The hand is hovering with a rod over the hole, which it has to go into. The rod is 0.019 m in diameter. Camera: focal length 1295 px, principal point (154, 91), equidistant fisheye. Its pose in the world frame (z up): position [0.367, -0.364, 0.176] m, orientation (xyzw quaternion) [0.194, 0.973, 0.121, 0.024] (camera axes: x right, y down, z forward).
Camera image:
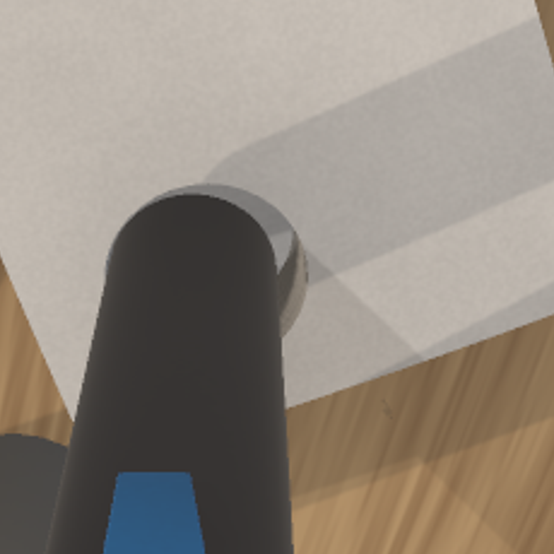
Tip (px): (193, 271)
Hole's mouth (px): (206, 280)
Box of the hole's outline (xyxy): [104, 184, 307, 371]
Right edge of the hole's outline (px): (307, 271)
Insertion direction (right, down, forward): [0.00, -0.25, 0.97]
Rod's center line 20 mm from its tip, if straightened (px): (198, 347)
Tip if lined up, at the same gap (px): (208, 297)
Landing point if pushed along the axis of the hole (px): (191, 254)
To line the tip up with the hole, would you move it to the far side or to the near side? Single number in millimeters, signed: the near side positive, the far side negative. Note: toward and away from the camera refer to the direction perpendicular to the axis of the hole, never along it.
-3.4
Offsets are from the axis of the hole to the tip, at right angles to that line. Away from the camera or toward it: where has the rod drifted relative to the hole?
Toward it
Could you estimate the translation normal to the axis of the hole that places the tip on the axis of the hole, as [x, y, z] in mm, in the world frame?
[-0.4, 3.7, 0.0]
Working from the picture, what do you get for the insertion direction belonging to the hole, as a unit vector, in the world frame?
[0.00, 0.00, -1.00]
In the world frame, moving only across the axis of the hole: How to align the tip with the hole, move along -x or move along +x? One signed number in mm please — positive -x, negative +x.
+0.4
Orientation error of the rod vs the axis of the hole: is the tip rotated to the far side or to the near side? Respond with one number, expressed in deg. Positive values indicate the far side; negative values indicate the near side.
-2
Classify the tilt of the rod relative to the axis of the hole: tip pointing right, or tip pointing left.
Right
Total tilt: 4 deg
